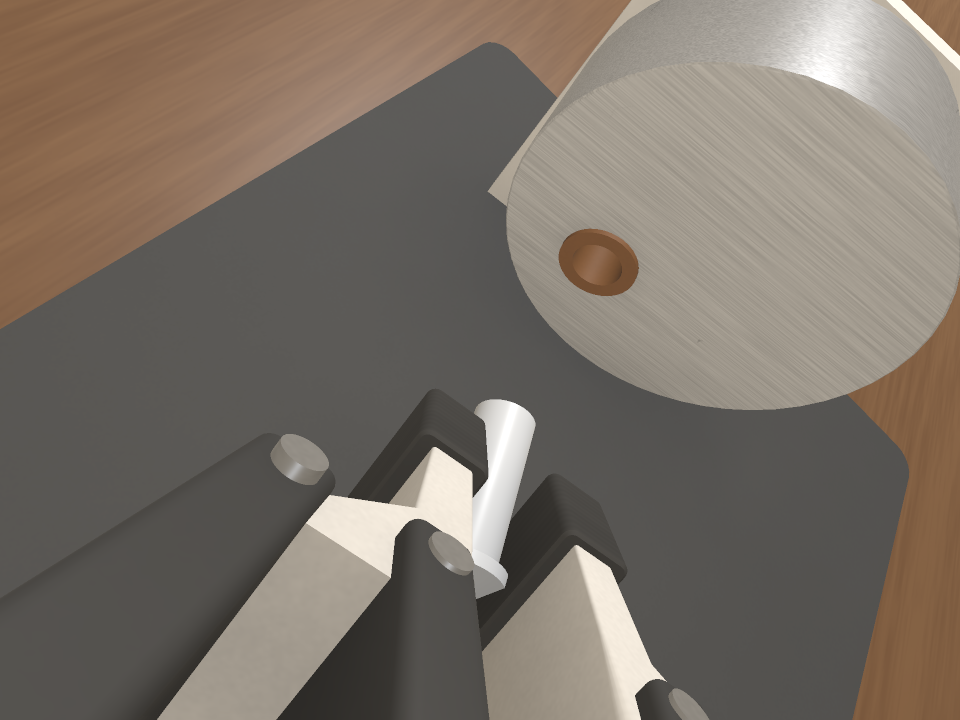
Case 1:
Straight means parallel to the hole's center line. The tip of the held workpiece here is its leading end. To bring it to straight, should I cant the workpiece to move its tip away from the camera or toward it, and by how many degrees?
Tip toward the camera, 4°
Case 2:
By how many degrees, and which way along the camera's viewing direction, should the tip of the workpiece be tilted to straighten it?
4° toward the camera
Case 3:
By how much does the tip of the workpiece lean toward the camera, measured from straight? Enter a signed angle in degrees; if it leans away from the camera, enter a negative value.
-4°
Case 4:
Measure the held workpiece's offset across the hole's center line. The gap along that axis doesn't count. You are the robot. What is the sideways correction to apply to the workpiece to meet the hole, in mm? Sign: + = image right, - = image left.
+2.6 mm
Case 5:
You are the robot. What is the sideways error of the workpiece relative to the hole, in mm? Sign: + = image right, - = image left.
-2.6 mm
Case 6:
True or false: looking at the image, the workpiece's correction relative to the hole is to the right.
True
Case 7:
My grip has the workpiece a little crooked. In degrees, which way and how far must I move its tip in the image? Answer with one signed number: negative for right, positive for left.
-8°
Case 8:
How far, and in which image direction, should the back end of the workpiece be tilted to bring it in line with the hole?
8° to the left
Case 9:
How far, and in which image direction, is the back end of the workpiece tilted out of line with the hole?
8° to the right
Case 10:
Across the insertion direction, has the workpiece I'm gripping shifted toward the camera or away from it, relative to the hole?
It has shifted toward the camera.
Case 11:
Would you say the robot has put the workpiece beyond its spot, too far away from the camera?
No
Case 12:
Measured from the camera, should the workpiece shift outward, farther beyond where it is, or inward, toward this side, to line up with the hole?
Outward
